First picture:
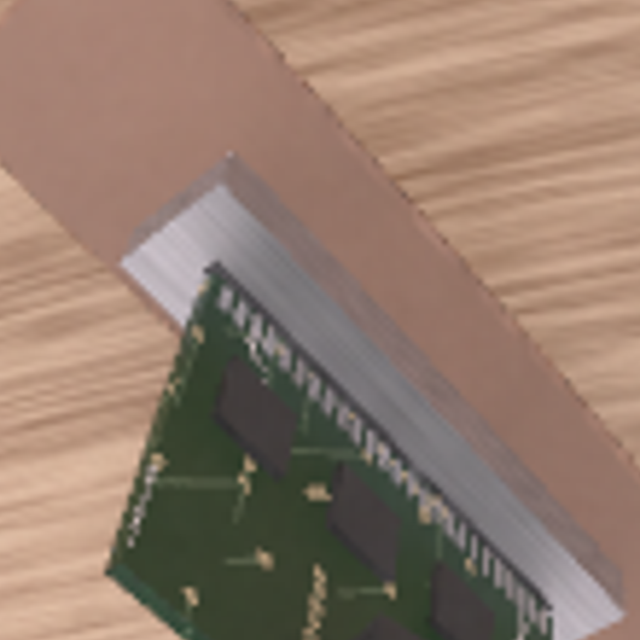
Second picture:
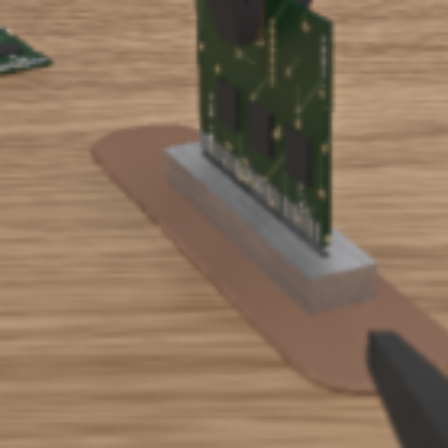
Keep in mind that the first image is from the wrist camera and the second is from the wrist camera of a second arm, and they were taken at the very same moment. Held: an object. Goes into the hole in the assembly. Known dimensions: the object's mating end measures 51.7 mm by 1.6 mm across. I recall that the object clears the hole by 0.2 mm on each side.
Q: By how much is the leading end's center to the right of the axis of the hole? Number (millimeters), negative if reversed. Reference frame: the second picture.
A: -0.1

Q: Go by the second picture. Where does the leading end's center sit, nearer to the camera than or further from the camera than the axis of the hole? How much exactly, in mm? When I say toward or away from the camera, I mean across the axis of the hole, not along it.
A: 0.0 mm
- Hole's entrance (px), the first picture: [391, 451]
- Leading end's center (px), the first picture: [391, 460]
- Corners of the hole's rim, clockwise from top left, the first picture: [203, 273], [219, 261], [553, 606], [538, 614]
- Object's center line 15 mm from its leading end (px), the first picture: [380, 561]
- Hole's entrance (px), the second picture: [260, 200]
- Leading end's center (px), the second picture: [259, 192]
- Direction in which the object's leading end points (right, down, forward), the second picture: [0.04, 0.92, 0.39]
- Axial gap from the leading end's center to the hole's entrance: 1.5 mm
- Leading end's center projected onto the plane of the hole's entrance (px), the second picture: [259, 199]
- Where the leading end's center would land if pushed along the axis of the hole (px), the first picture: [392, 451]

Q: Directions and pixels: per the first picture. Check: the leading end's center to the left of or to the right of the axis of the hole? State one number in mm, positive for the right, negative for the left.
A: 0.1

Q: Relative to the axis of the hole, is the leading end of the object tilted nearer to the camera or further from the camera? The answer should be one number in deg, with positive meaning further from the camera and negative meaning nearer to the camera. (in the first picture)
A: -0.2
